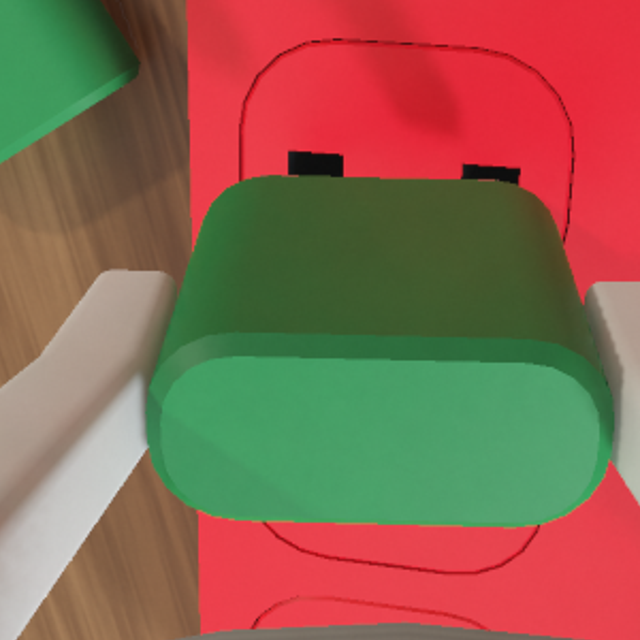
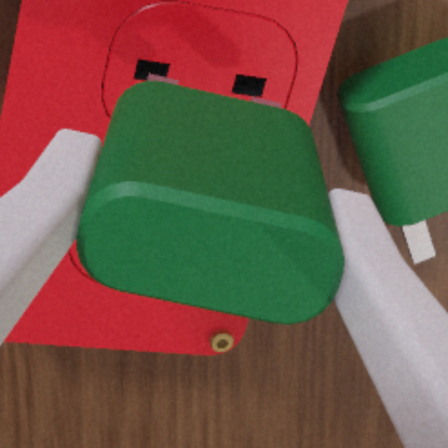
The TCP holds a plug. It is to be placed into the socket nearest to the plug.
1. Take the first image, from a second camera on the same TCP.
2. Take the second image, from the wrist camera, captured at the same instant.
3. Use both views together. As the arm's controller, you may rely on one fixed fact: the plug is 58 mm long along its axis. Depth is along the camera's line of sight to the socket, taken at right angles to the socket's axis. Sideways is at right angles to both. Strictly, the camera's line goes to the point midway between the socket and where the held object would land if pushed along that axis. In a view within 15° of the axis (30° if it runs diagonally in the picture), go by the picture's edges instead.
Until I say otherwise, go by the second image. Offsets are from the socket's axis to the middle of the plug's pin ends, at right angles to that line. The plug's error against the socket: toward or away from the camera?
Away

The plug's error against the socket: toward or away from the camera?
Away

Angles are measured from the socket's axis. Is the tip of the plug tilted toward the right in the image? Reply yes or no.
yes

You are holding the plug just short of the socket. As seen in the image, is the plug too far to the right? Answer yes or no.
Yes

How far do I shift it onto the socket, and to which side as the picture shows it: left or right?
1 mm to the left

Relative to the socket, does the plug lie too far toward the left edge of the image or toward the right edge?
It lies too far toward the right edge.

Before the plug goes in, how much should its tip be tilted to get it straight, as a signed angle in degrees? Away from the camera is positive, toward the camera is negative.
-8°

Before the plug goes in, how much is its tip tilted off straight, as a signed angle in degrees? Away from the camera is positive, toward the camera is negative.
+8°

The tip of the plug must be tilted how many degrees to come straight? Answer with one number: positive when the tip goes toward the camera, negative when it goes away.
+8°
